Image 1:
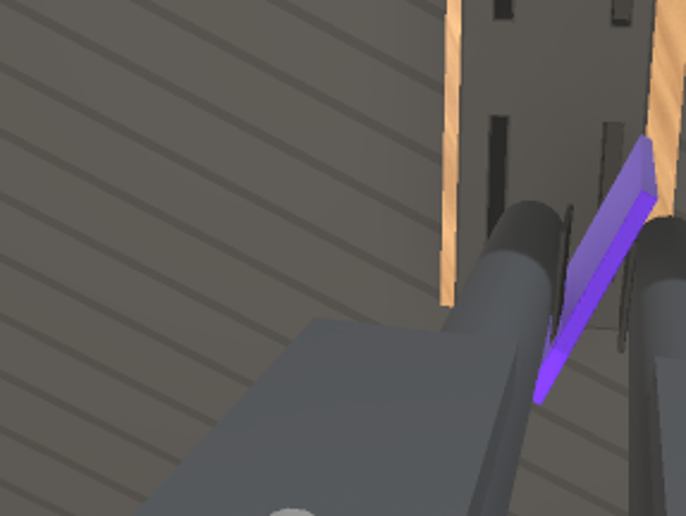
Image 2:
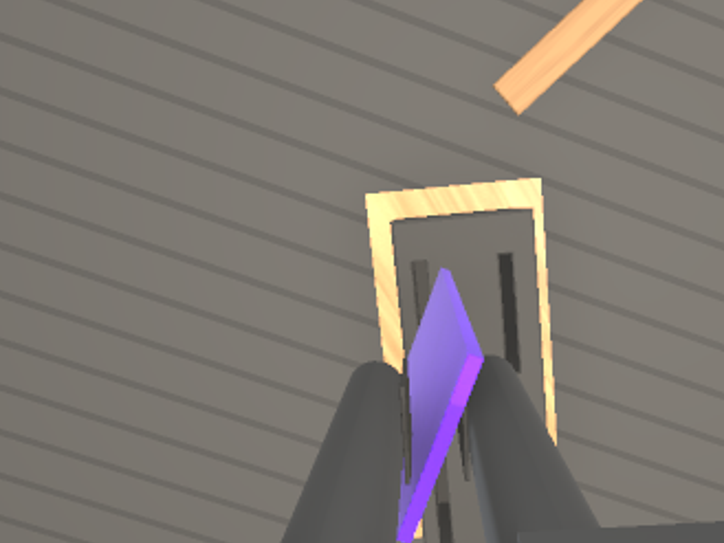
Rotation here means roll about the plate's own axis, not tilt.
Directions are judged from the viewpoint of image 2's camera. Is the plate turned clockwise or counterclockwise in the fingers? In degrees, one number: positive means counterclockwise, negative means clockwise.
-22
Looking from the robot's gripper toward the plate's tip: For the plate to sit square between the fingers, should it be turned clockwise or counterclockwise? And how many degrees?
Counterclockwise, 22 degrees
